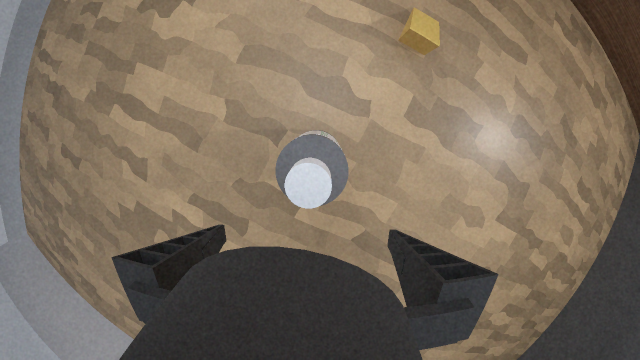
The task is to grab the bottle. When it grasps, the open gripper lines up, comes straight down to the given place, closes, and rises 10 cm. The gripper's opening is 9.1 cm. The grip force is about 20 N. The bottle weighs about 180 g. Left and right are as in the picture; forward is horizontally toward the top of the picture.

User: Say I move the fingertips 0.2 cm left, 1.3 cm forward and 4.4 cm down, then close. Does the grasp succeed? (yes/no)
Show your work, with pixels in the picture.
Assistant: Open fingertips: (244, 189) and (372, 192)
Their height above the table: 10.6 cm
Way in: clear.
The fingers overlap it by 2.3 cm from their tips.
Width at the pads: 2.8 cm
Once gripped, the pads press on it about 25° from head-on.
Weight: about 180 g
Center of mass: (314, 163), 1.0 cm horizontally from the middle of where it's gripped
The pads can hold that.
Answer: yes
